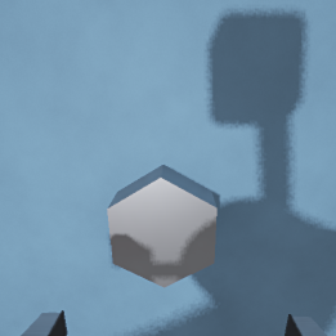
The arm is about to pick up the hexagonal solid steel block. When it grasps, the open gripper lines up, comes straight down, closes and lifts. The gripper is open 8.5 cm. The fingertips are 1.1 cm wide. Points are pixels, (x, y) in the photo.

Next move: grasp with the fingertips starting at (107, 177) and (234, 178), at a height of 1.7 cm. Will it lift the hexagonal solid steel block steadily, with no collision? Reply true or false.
false
